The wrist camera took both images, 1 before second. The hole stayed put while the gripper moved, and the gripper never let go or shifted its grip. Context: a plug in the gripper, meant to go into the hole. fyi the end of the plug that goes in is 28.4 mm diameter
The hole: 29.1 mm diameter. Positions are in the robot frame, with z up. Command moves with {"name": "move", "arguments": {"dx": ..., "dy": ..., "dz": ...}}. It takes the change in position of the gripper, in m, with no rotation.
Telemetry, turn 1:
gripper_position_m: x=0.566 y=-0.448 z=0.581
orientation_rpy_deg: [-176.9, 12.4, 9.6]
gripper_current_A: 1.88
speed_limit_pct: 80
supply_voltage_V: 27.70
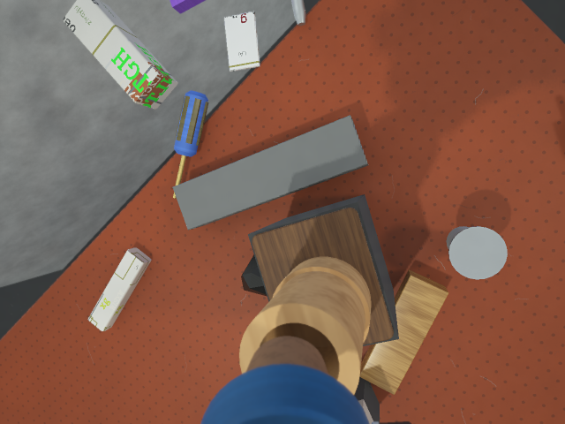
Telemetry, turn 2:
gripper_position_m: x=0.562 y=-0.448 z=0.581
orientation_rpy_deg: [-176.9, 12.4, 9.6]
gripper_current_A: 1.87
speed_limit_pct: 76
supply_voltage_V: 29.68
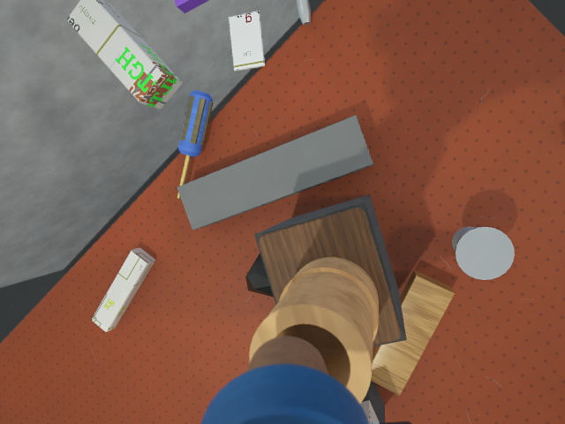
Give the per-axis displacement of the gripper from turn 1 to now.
x=-0.004 y=0.000 z=0.000
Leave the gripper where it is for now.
{"name": "move", "arguments": {"dx": 0.000, "dy": 0.000, "dz": 0.000}}
